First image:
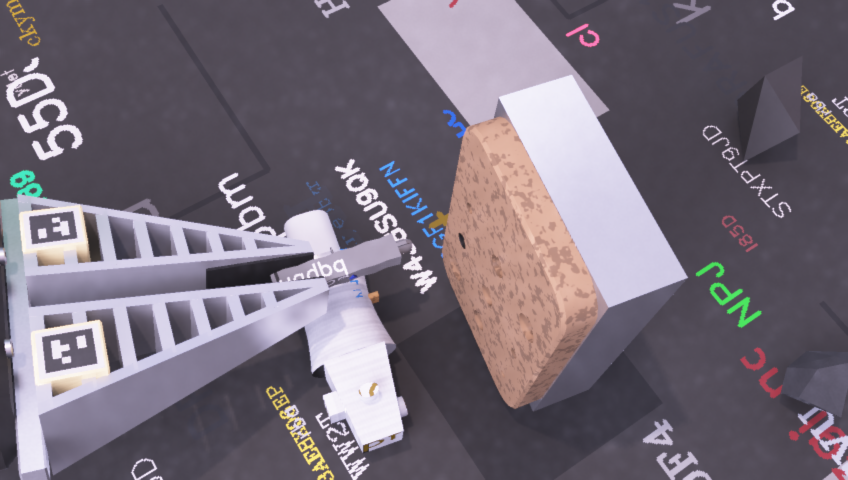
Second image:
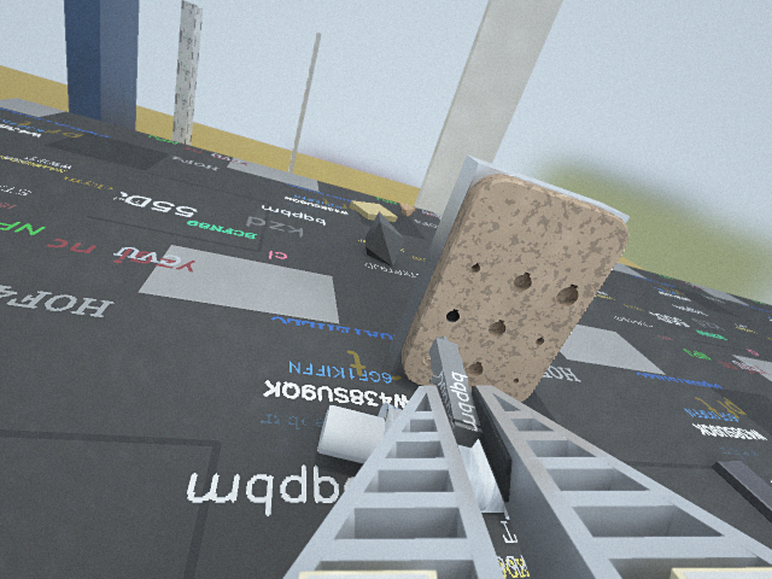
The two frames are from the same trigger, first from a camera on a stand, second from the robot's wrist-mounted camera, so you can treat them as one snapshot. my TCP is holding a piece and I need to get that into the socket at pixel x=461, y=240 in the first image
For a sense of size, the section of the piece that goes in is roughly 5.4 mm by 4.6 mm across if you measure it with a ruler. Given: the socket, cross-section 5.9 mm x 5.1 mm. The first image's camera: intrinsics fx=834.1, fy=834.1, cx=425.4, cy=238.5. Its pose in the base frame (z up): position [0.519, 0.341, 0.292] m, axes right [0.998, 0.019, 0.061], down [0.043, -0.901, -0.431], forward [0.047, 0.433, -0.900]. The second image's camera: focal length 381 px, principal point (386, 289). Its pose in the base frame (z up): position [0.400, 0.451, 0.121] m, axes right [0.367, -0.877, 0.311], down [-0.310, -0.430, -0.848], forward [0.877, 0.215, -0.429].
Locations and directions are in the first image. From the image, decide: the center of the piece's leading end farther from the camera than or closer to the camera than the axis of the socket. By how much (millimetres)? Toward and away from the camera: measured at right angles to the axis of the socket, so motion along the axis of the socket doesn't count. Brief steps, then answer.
The first image: tip at (411, 243), socket at (461, 240)
The second image: tip at (440, 339), socket at (452, 316)
Let g be the gap along the axis, d the offset away from the first image's camera, and s the offset downward in the first image
s ≈ -4.5 mm
In the first image it looks 15.7 mm out along the axis: 0.97 g + 0.25 d = 15.7
In the second image it looks -6.9 mm across the axis (right is positive): -0.86 d + 0.5 s = -6.9
Solving: g = 14.8 mm, d = 5.4 mm
Answer: farther, 5.4 mm
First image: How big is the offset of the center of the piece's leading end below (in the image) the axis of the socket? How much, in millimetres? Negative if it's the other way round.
-4.5
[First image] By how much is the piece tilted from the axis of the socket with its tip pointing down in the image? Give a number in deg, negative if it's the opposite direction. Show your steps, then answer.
Tip at (411, 243)
30 mm back along its center line: (322, 273)
If it were straight, that would be at (322, 273)
The difference has a component of 0.0 px up in the image
At about 3.18 px/mm, that's 0.0 / 3.18 = 0.0 mm
Its rear end leans asin(0.0 / 30) = 0° that way
Answer: 0
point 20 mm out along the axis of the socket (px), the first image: (403, 260)
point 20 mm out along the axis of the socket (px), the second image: (462, 345)
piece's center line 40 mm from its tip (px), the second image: (460, 421)
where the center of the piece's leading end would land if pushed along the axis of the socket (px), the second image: (435, 319)
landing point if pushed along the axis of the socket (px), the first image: (453, 229)
